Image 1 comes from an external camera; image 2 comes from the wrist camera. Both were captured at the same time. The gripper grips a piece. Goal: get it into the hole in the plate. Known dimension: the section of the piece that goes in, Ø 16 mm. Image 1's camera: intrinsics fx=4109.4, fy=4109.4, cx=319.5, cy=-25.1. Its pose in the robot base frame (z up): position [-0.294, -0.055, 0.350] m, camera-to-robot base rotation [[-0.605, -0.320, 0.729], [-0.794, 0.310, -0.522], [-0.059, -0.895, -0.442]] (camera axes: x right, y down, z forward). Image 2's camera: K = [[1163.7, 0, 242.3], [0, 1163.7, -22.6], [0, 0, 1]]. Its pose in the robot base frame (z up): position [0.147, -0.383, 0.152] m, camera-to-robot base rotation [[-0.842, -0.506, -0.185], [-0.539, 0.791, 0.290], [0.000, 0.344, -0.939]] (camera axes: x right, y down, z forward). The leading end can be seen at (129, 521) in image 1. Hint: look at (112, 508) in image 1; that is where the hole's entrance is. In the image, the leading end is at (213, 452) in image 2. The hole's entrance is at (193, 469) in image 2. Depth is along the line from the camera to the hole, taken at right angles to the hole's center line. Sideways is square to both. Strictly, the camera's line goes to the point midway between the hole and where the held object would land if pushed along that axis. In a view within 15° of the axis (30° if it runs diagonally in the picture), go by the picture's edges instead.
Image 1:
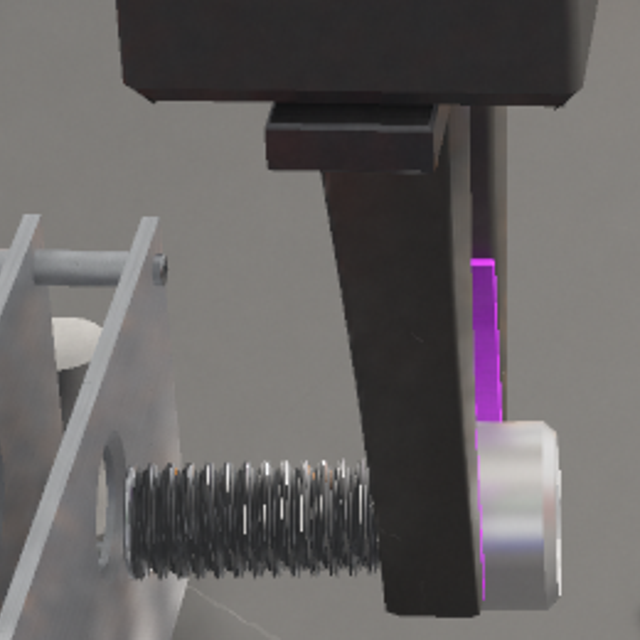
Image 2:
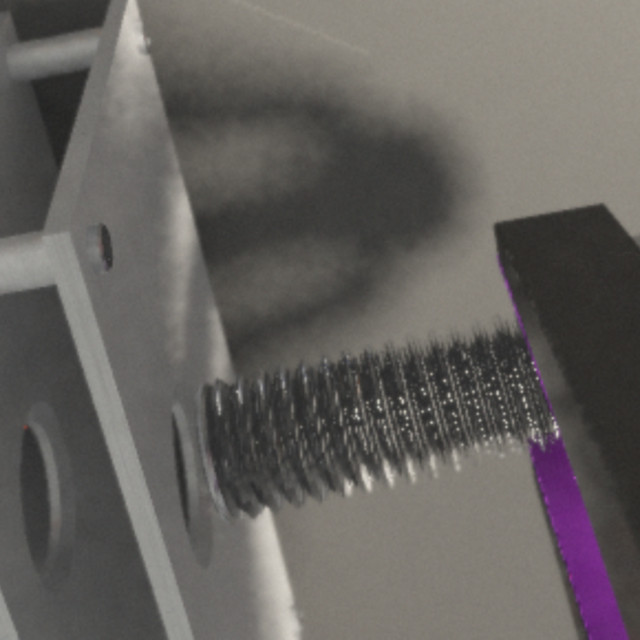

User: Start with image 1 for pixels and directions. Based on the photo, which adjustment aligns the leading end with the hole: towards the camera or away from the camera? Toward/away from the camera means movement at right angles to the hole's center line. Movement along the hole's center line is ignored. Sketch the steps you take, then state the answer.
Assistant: Image 1: leading end at (129, 521), hole at (112, 508)
Image 2: leading end at (213, 452), hole at (193, 469)
Let g be the gap along the axis, d the offset away from image 1's camera, and s the offset downward in image 1
s ≈ 1.7 mm
In image 1 it looks 2.5 mm out along the axis: 0.98 g + 0.2 d = 2.5
In image 2 it looks -1.5 mm across the axis (down is positive): -0.99 d - 0.14 s = -1.5
Solving: g = 2.3 mm, d = 1.3 mm
So: Towards
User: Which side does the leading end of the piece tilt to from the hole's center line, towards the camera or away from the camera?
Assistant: Towards
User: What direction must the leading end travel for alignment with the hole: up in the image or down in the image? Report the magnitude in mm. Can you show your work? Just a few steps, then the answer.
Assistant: Leading end at (129, 521), hole at (112, 508)
Gap along the axis ≈ 2.2 mm
Pushed straight in, it lands at (113, 521)
Its miss has a component of 13.2 px down in the image
Scale that way ≈ 7.58 px/mm
Offset = 13.2 / 7.58 = 1.7 mm
So: Up, 1.7 mm
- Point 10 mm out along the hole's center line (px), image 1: (185, 510)
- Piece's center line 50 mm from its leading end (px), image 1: (505, 516)
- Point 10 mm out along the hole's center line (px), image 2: (279, 455)
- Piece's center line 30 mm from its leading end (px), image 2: (467, 393)
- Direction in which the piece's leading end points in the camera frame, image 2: [-0.96, 0.26, 0.10]
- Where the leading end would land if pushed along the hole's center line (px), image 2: (194, 455)
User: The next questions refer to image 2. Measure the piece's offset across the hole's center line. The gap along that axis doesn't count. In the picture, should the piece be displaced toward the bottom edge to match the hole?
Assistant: Yes
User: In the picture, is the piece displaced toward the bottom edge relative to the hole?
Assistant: No
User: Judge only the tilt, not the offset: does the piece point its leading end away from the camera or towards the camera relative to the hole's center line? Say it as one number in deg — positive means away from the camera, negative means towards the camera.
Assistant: 3
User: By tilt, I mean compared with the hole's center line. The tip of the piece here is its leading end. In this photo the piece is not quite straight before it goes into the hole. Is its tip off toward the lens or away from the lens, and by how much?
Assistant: Away from the lens, 3°
